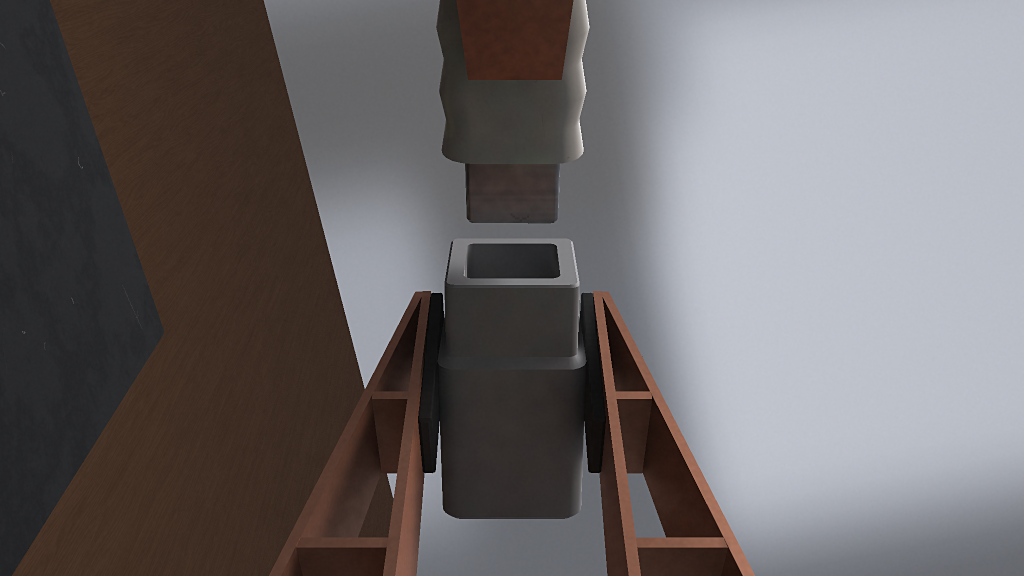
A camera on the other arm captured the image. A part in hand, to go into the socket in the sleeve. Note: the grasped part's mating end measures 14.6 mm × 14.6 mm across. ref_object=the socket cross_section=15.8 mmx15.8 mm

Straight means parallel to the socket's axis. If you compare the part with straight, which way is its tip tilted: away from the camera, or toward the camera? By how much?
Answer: Away from the camera, 10 degrees
